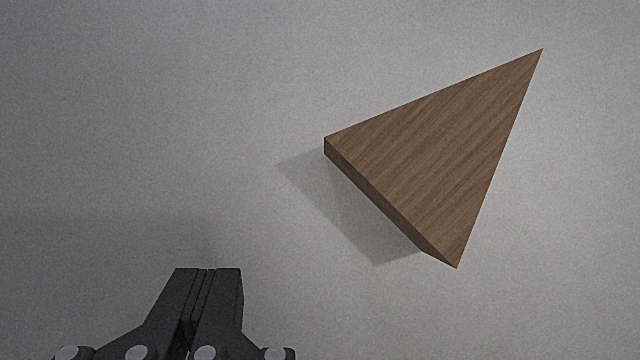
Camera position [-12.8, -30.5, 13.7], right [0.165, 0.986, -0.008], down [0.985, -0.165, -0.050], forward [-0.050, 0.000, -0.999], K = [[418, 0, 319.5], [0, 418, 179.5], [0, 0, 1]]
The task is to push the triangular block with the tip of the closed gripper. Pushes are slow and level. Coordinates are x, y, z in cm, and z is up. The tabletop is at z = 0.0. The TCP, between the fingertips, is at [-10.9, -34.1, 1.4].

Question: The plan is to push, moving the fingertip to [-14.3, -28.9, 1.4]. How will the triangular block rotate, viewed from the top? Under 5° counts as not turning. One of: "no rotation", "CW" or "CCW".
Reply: CW

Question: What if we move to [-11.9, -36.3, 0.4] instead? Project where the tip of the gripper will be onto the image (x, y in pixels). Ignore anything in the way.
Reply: [146, 259]
